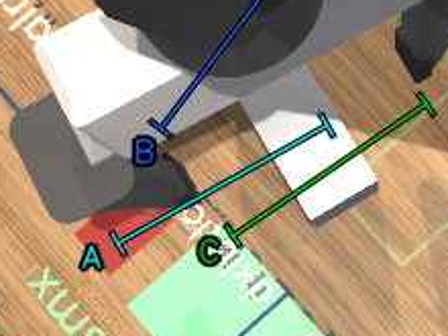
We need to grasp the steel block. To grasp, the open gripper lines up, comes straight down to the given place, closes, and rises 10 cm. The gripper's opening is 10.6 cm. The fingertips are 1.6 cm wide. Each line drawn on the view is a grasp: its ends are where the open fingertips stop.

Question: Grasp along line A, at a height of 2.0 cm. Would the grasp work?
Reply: No.
